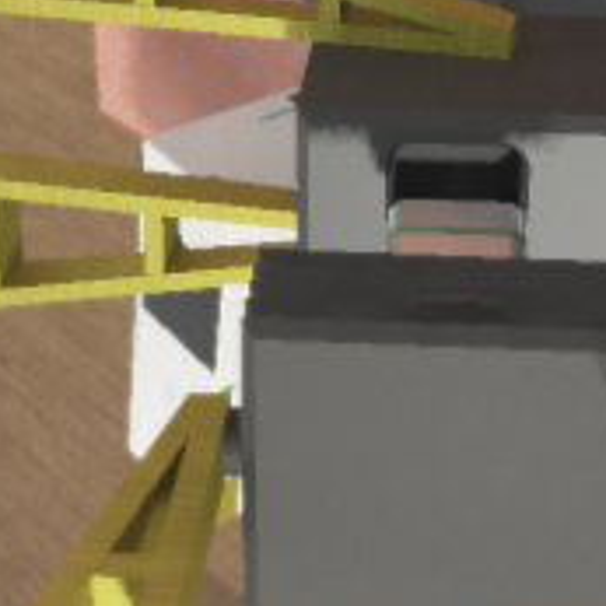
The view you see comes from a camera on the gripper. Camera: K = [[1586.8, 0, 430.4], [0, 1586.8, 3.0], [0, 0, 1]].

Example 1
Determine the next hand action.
It's lined up and straight, so slide it straight in.

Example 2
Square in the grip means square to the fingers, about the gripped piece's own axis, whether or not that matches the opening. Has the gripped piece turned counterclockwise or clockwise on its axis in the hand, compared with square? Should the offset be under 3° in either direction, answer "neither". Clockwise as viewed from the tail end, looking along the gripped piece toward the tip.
neither
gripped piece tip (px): x=455, y=242
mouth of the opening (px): x=457, y=191
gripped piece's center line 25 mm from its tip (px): x=453, y=349
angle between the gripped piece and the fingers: 0.0°
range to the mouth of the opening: 21.8 cm
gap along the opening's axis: 14 mm
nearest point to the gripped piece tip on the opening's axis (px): x=455, y=242
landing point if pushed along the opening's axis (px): x=457, y=191
